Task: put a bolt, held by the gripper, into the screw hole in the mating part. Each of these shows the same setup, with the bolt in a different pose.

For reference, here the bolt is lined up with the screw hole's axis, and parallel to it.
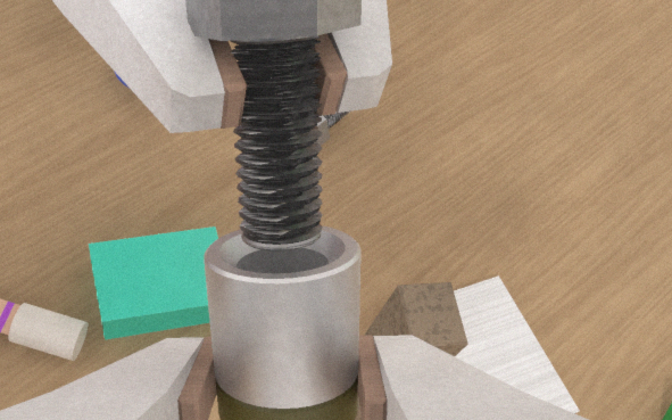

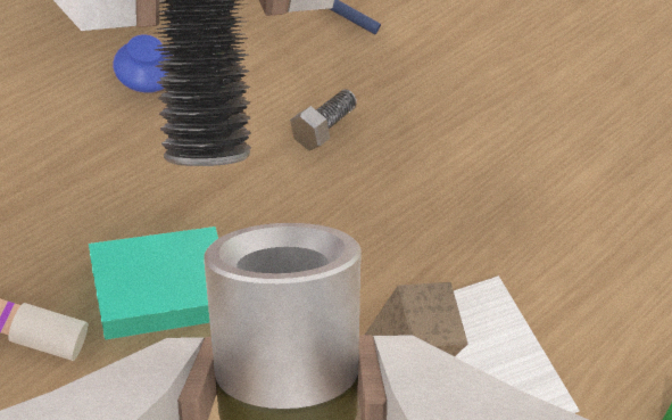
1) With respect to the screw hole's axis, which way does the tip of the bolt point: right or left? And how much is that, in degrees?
2° left
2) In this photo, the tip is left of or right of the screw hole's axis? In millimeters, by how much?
8 mm left
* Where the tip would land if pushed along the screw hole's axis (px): (215, 258)
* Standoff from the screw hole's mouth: 12 mm

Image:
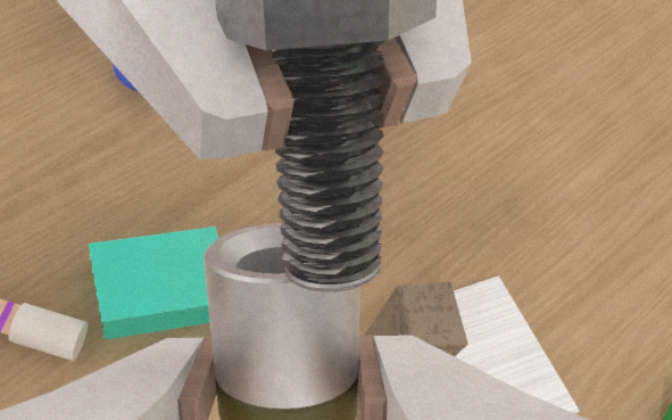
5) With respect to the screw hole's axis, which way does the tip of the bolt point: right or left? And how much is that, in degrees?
2° right
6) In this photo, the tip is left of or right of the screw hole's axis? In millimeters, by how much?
5 mm right
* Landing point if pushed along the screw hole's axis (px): (331, 295)
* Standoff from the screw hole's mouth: 3 mm
